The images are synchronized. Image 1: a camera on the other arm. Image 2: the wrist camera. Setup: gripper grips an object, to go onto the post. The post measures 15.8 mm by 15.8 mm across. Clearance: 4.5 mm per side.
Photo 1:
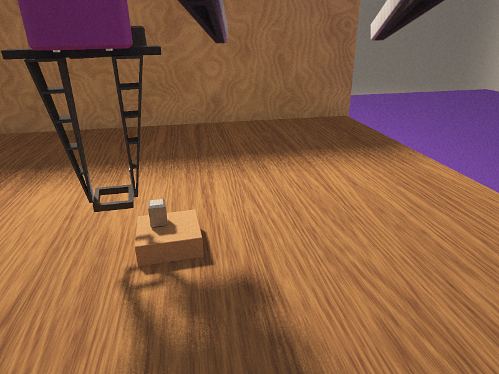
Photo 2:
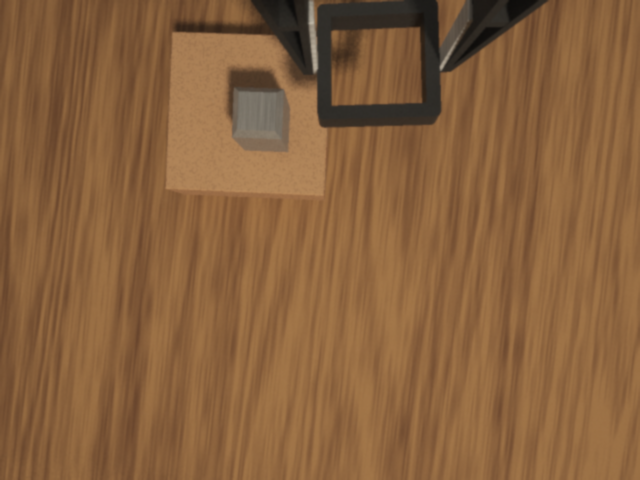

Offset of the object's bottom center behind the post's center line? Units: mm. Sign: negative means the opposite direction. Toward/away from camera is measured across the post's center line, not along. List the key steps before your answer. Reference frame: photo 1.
Photo 1: bottom at (114, 200), post at (156, 202)
Photo 2: bottom at (376, 70), post at (256, 111)
Let g be the gap along the axis, d the offset away from photo 1's camera, and s the offset to the right in photo 1
s ≈ -36.1 mm
In photo 1 it looks 6.2 mm out along the axis: 0.91 g + 0.42 d + 0.02 s = 6.2
In photo 2 it looks -7.3 mm out along the axis: 0.34 g - 0.84 d + 0.43 s = -7.3
Solving: g = 10.2 mm, d = -5.7 mm
=> -5.7

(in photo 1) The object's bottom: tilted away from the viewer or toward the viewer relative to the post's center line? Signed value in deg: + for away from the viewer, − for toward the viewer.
6

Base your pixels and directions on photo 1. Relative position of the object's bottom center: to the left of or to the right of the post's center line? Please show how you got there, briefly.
Bottom at (114, 200), post at (156, 202)
Gap along the axis ≈ 10.5 mm
Pushed straight on, it lands at (116, 211)
Its miss has a component of 40.9 px to the left
Scale that way ≈ 1.13 px/mm
Offset = 40.9 / 1.13 = 36.2 mm
=> left

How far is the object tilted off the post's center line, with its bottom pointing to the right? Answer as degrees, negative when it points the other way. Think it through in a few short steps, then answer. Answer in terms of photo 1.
Bottom at (114, 200)
10 mm back along its center line: (113, 191)
If it were straight, that would be at (112, 190)
The difference has a component of 0.4 px to the right
At about 1.22 px/mm, that's 0.4 / 1.22 = 0.3 mm
Its top leans asin(0.3 / 10) = 2° that way, so its bottom points to the left
=> -2

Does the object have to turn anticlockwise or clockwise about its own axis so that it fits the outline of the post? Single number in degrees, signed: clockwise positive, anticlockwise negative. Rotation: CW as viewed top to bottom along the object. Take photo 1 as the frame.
3

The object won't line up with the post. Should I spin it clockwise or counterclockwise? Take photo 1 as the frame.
Spin it 3° clockwise.

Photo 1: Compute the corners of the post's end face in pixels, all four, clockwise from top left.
(150, 200), (162, 199), (163, 204), (150, 205)

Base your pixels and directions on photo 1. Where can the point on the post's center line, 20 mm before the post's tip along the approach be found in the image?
(154, 182)

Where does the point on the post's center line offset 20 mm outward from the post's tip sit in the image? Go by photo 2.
(242, 87)

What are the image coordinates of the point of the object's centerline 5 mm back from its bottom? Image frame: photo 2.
(377, 61)

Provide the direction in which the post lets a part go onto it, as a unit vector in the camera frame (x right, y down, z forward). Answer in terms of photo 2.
[0.03, -0.01, 1.00]

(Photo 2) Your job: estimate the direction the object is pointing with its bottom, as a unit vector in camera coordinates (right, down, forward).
[0.06, 0.09, 0.99]

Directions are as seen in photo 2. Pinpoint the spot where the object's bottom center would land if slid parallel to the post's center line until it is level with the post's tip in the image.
(372, 84)

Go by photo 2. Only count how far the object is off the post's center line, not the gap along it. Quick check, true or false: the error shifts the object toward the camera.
False

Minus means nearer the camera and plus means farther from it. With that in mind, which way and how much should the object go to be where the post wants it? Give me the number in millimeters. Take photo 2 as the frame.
-3.3 mm
